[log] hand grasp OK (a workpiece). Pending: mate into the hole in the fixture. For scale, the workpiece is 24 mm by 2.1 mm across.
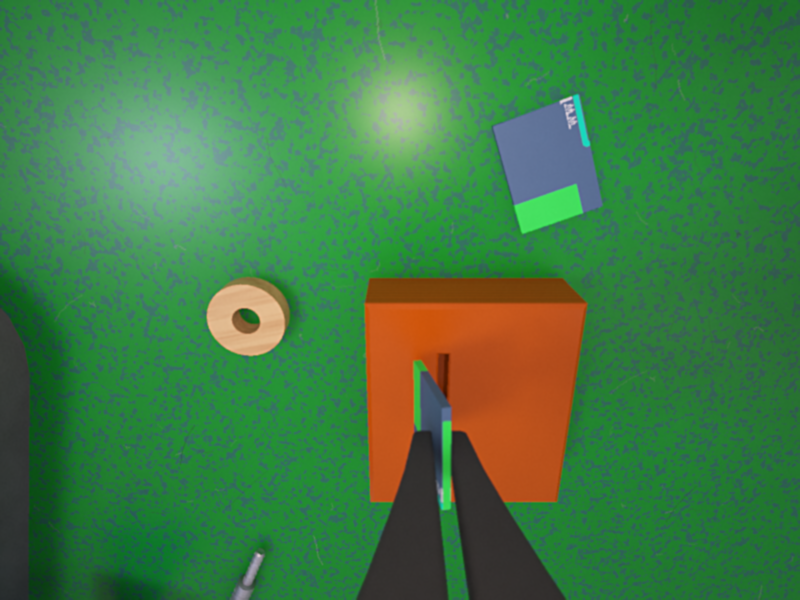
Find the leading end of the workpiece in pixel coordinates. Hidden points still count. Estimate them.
(417, 401)
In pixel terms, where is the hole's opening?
(442, 393)
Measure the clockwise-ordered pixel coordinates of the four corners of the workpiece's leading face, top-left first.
(413, 360), (420, 359), (421, 440), (414, 441)
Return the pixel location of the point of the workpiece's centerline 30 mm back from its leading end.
(444, 455)
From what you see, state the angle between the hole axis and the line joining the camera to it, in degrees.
33 deg
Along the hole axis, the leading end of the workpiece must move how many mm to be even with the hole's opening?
4.5 mm
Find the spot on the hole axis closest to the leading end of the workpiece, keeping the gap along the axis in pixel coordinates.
(443, 401)
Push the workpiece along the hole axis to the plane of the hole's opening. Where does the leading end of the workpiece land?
(416, 392)
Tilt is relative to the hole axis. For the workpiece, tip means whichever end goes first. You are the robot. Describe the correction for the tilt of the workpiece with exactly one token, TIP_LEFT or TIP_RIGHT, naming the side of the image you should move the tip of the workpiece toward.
TIP_RIGHT
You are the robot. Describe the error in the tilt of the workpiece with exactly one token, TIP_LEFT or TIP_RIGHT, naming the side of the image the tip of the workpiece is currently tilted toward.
TIP_LEFT
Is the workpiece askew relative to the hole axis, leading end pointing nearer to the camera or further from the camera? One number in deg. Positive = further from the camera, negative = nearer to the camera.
+9
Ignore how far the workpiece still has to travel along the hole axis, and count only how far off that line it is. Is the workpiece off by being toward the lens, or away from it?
Toward the lens, 1.1 mm.
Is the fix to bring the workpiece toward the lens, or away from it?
Away from the lens, 1.1 mm.
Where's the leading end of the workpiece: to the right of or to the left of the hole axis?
Left
